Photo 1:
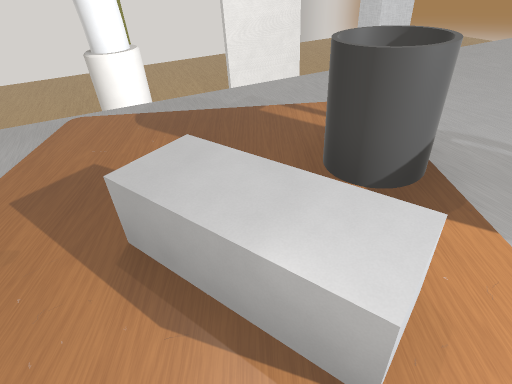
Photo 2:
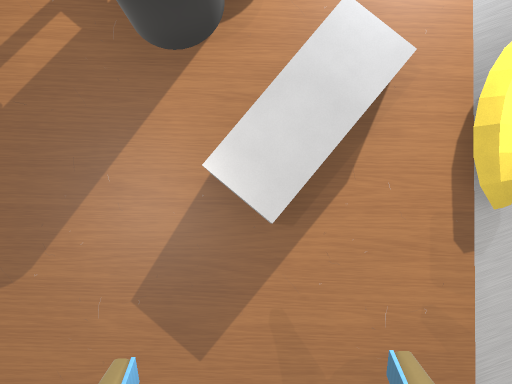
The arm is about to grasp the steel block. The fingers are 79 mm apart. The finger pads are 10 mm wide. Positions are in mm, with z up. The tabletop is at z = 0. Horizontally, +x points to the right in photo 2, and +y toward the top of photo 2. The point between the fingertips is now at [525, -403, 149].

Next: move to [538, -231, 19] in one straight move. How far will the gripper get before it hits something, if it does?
About 174 mm
